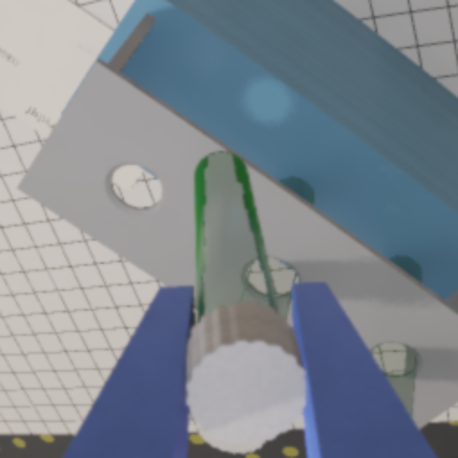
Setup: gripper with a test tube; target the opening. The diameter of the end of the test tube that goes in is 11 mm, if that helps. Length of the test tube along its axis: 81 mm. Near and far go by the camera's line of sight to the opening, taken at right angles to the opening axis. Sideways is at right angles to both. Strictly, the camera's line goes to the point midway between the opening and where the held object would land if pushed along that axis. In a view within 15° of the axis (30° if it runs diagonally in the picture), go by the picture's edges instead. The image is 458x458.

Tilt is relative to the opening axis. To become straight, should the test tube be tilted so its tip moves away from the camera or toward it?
It should be tilted so its tip moves toward the camera.
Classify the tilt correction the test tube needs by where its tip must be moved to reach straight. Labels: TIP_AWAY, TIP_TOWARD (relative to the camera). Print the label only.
TIP_TOWARD
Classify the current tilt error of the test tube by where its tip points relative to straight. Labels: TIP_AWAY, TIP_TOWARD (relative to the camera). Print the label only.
TIP_AWAY
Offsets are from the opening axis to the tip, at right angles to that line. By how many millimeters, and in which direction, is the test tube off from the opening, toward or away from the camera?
18.7 mm toward the camera
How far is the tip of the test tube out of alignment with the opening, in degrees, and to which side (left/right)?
7 degrees, left
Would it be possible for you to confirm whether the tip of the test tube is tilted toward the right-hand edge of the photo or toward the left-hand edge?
It is tilted toward the left-hand edge.
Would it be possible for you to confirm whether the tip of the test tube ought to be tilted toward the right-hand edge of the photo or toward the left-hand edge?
It ought to be tilted toward the right-hand edge.
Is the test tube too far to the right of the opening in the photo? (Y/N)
Y
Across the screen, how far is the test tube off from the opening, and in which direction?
15.1 mm to the right
